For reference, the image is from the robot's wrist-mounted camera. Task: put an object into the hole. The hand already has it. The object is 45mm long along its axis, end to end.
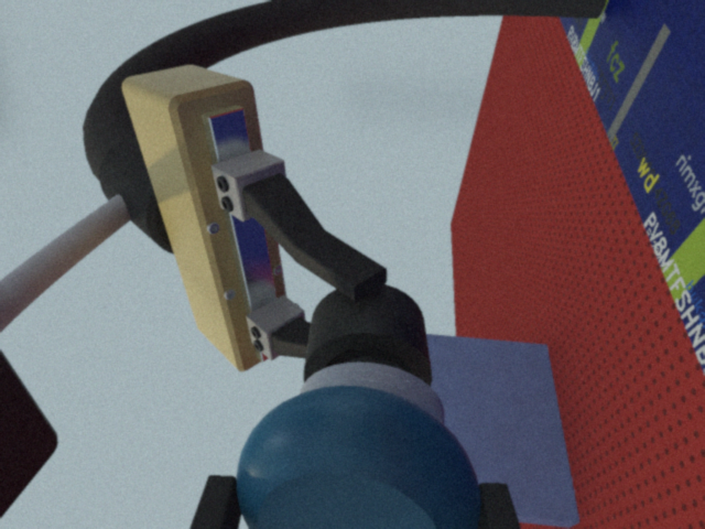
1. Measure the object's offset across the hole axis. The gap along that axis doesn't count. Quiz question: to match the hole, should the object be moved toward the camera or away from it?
Away from it

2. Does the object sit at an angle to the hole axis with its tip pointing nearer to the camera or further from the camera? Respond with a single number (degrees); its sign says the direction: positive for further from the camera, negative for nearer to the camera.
+10

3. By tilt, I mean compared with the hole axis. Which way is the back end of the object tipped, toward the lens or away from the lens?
Toward the lens

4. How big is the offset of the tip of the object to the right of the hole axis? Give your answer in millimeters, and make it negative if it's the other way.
+1.6

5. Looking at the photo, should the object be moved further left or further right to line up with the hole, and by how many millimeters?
Further left, 1.6 mm
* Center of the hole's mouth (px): x=367, y=380
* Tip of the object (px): x=372, y=393
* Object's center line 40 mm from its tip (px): x=350, y=518
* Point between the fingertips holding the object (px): x=356, y=495
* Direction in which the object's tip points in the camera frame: [0.16, -0.41, 0.90]
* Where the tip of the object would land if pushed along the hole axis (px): x=372, y=376
